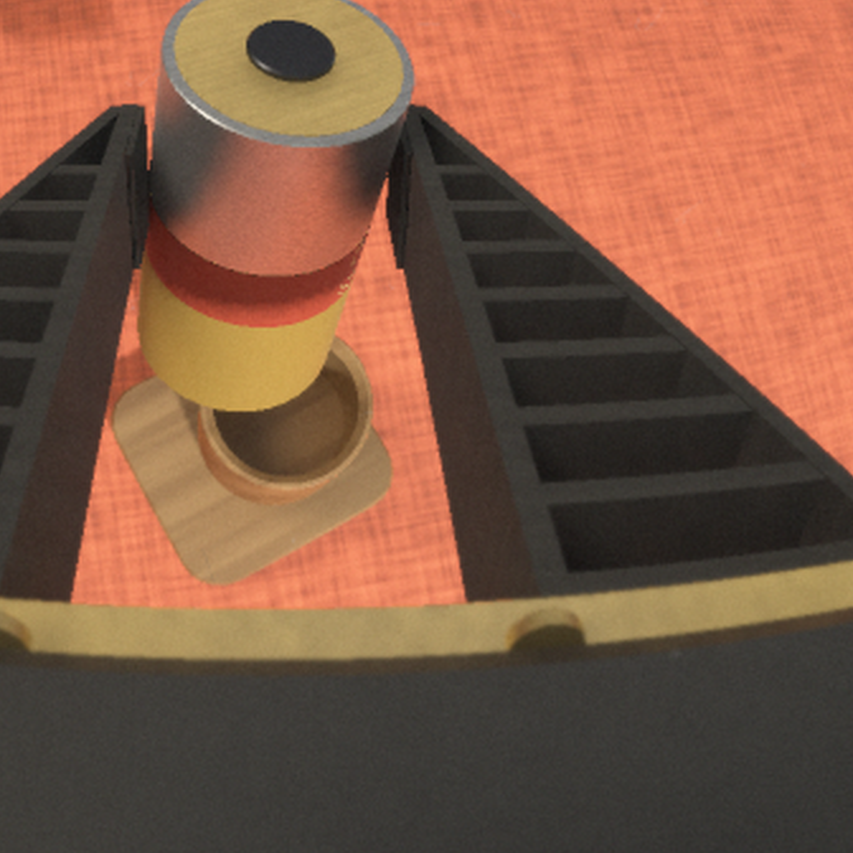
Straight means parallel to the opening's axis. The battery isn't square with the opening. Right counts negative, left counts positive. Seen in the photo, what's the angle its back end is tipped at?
-4°
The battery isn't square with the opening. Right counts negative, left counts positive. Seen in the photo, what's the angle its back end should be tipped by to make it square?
4°
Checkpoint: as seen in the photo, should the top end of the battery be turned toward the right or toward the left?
left
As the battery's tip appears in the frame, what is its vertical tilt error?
Tip tilted down
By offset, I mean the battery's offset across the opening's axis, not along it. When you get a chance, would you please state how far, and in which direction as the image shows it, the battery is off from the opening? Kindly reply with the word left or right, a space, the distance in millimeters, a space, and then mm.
left 15.4 mm
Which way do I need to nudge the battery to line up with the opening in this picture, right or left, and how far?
Right, 15.4 mm
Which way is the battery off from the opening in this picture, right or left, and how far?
Left, 15.4 mm
